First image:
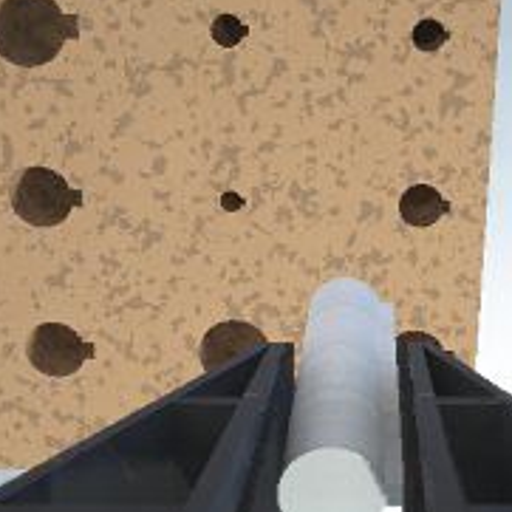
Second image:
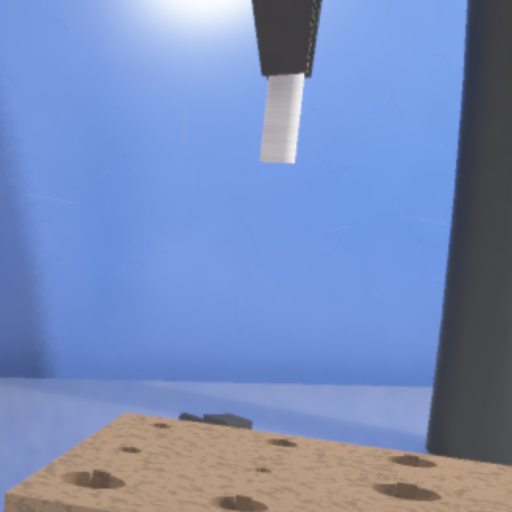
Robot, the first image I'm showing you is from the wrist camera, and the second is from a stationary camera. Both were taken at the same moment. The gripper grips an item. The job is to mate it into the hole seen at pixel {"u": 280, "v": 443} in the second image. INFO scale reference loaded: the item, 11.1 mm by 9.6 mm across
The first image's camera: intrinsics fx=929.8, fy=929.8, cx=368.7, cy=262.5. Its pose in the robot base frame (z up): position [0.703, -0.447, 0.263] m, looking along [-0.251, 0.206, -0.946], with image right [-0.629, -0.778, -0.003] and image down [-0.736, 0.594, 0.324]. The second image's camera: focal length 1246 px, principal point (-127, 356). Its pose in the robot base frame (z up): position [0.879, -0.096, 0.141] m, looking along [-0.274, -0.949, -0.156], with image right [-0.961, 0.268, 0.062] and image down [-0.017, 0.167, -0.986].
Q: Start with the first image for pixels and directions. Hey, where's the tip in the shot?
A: (345, 311)
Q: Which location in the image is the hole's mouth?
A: (421, 206)
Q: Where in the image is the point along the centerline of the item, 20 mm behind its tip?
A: (340, 377)
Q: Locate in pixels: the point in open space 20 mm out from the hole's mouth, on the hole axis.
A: (426, 232)
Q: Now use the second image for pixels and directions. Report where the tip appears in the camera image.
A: (276, 162)
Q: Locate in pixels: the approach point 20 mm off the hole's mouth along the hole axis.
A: (288, 378)
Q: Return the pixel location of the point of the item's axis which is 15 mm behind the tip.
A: (282, 109)
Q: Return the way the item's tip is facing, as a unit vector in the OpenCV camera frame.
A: [-0.06, 0.99, 0.16]
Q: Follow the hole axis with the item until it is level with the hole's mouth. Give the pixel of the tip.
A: (245, 447)
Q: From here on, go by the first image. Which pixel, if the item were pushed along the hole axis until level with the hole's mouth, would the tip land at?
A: (355, 167)
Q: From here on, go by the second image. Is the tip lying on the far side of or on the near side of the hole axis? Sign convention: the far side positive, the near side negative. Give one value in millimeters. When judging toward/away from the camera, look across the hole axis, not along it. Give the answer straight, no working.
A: -14
